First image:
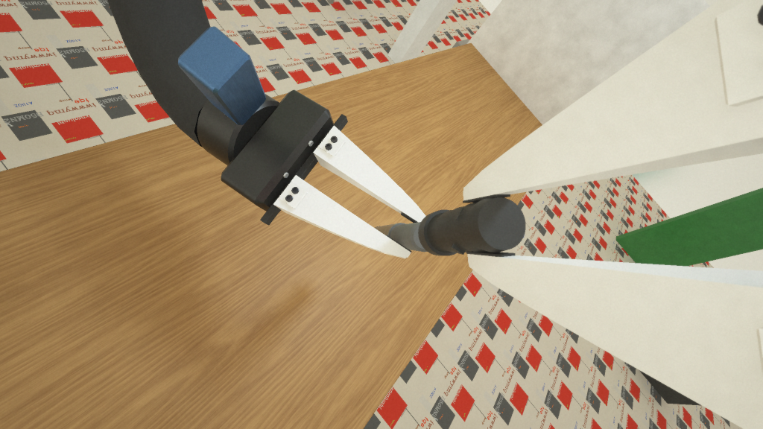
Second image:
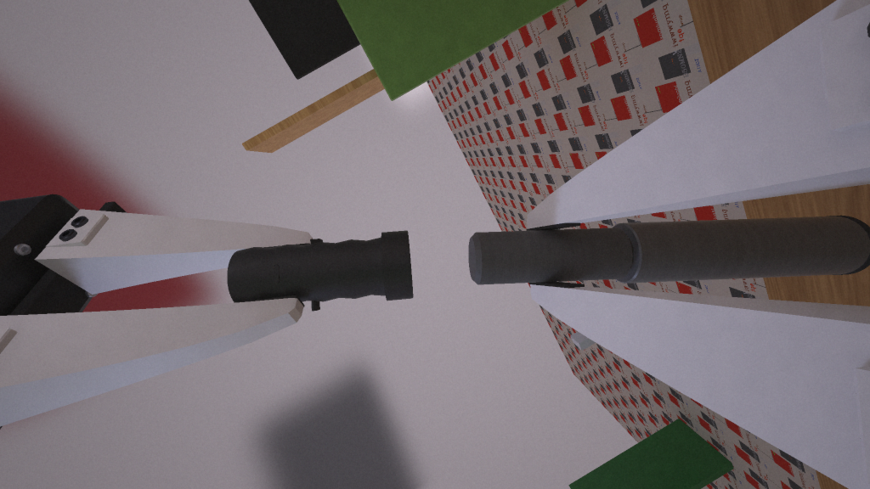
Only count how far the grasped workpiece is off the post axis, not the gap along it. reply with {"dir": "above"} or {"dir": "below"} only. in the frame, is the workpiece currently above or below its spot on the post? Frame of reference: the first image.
{"dir": "above"}

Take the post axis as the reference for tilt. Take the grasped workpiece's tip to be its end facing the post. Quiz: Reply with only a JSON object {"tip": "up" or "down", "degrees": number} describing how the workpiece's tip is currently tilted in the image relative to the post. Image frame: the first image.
{"tip": "down", "degrees": 3}

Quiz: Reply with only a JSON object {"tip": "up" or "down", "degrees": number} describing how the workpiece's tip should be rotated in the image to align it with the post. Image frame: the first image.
{"tip": "up", "degrees": 3}
